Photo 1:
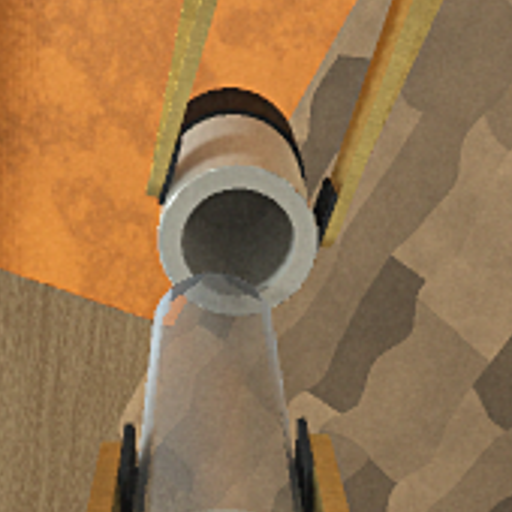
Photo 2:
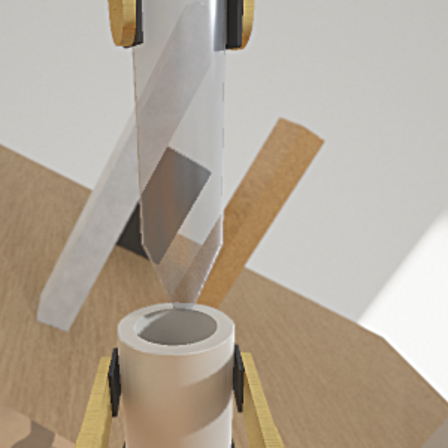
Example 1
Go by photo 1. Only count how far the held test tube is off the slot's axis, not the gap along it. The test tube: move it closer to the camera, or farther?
Closer
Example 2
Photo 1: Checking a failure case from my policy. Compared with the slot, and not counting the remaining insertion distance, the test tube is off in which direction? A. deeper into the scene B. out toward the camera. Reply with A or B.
A
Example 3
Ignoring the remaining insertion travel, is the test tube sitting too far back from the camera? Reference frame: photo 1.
Yes.
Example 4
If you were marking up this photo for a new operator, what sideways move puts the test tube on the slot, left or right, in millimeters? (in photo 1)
Right, 6.7 mm
